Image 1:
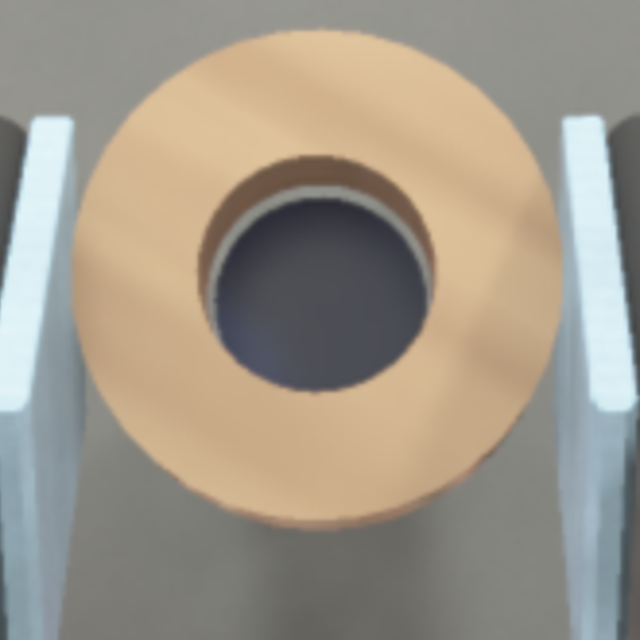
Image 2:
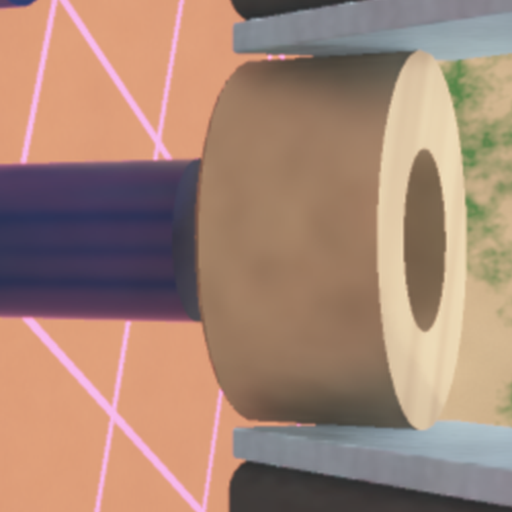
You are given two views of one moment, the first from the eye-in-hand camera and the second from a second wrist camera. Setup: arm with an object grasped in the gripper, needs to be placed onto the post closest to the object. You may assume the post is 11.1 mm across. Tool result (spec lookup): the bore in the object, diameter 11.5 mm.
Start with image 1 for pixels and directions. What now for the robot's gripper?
It's lined up and straight, so guide it straight on.
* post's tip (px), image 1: (320, 302)
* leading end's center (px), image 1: (320, 297)
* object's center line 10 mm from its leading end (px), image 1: (316, 274)
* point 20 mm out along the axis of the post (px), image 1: (314, 255)
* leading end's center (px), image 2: (252, 240)
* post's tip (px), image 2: (199, 240)
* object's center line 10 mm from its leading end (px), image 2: (417, 240)
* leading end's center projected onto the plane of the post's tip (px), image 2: (198, 240)
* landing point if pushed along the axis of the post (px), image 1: (321, 304)
